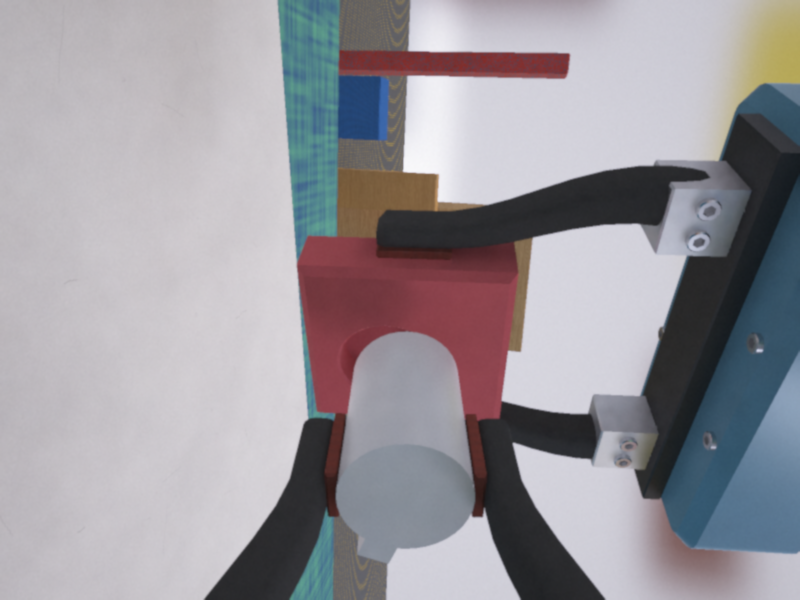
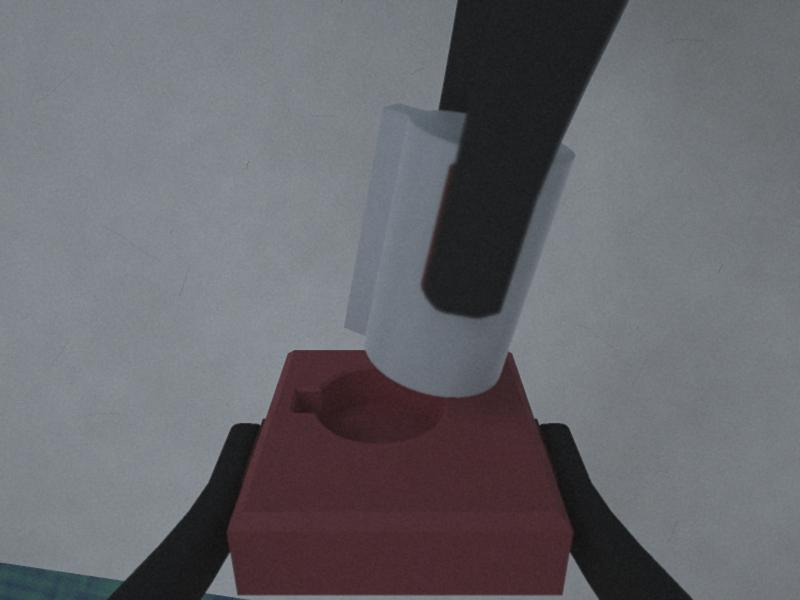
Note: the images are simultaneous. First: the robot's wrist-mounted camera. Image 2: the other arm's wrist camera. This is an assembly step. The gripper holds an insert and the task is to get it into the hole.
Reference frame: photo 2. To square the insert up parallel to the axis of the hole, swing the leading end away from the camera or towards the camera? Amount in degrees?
towards, 4 deg

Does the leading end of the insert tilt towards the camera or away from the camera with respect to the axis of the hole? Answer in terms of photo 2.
away

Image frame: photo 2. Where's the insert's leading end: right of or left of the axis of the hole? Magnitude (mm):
right, 9.9 mm

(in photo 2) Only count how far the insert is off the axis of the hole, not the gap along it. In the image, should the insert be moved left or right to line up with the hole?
Left

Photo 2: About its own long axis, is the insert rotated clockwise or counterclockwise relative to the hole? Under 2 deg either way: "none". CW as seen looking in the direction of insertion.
clockwise

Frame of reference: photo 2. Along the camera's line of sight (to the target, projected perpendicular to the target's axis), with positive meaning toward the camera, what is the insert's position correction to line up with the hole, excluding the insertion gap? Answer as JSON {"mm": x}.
{"mm": -6.0}

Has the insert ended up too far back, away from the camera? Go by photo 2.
No

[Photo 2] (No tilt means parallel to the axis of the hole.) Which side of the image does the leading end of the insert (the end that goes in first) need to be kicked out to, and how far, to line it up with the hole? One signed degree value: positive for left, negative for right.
-11°

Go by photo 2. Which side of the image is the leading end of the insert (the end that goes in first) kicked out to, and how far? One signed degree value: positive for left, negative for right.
11°

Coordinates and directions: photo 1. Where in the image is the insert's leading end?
[405, 377]

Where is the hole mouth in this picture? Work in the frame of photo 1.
[387, 364]

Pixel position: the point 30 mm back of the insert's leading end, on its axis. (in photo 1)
[405, 461]

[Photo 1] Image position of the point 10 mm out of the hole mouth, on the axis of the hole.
[383, 391]

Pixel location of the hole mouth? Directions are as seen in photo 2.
[380, 399]

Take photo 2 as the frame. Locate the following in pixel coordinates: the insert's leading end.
[433, 352]

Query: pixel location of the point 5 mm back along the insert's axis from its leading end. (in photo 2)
[439, 329]

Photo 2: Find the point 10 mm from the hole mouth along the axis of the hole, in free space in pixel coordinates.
[379, 356]

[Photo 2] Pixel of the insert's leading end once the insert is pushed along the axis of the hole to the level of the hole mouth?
[431, 417]

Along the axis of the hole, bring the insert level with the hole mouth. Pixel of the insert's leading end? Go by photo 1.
[409, 338]

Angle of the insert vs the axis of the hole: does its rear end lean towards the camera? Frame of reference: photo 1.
yes
